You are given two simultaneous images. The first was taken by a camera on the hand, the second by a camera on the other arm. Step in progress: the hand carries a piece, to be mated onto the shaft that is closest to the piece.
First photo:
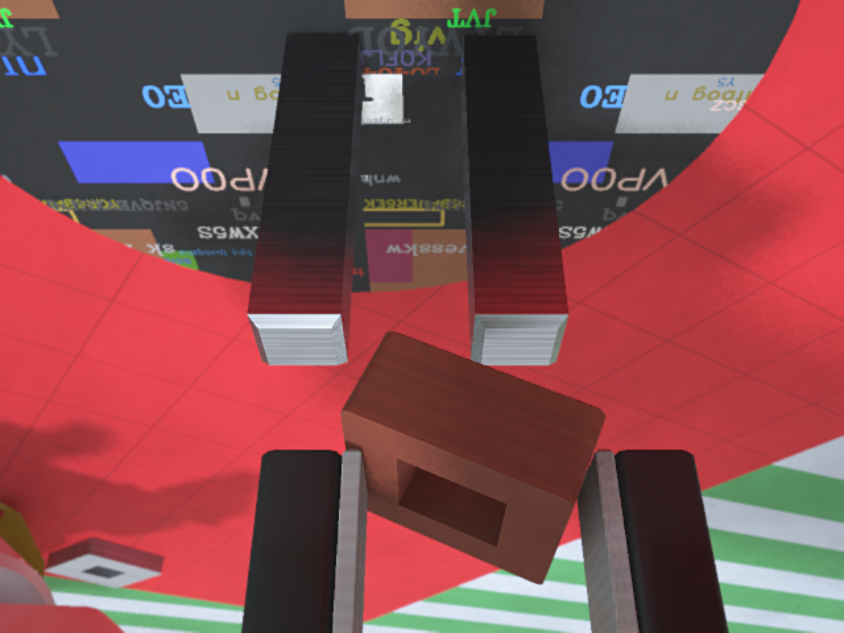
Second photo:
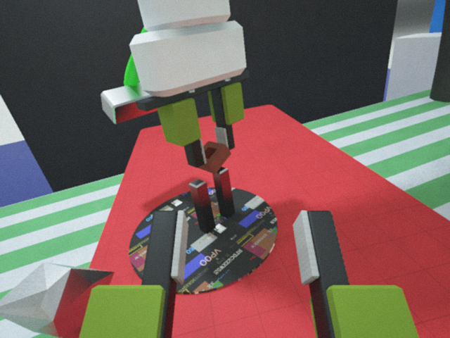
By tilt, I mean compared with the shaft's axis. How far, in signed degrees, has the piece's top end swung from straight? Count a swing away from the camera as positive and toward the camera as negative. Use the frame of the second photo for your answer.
-14°
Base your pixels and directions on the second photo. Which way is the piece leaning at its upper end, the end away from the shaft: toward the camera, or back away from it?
Toward the camera
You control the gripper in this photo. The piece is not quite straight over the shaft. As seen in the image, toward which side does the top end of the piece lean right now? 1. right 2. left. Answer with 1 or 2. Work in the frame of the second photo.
2
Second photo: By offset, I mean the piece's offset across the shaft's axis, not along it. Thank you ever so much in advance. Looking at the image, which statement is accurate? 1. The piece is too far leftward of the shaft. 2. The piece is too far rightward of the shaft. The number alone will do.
1
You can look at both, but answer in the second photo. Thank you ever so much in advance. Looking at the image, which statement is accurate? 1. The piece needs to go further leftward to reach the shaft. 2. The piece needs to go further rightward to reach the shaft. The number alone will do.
2
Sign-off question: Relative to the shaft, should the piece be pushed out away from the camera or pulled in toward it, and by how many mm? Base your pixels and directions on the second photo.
Out away from the camera, 2.7 mm
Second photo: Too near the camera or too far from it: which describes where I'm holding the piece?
Too near the camera.
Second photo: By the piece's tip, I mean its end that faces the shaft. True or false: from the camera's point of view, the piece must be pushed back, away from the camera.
True
